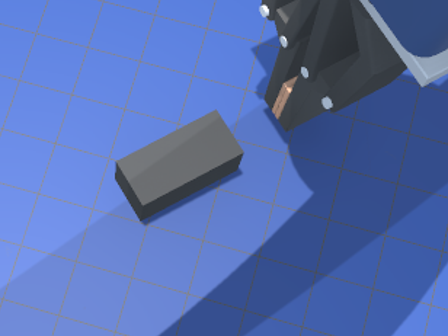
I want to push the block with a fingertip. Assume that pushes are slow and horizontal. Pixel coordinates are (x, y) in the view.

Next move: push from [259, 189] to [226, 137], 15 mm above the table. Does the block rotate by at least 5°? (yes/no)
yes
